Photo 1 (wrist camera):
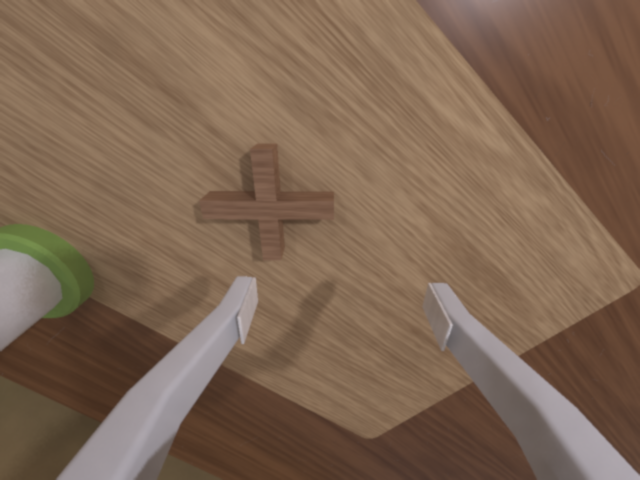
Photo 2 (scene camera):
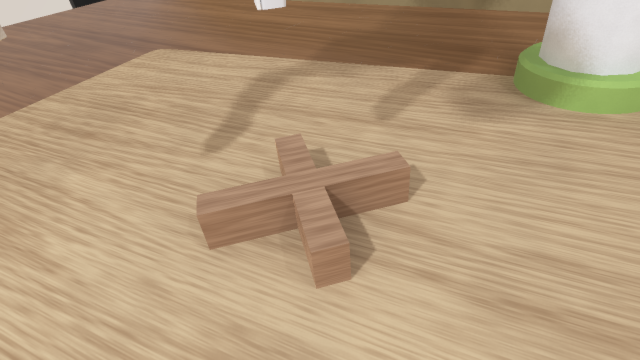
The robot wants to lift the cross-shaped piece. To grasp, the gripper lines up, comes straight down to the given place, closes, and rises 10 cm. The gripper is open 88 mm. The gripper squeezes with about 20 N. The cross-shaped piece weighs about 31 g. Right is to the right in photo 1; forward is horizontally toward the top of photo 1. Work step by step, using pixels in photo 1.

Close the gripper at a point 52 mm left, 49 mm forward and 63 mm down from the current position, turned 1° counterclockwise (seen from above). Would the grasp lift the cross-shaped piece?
Open fingertips: (190, 167) and (326, 169)
Their height above the table: 30 mm
Way in: clear.
Between the pads: nothing. They close 9 mm short of it.
Answer: No.
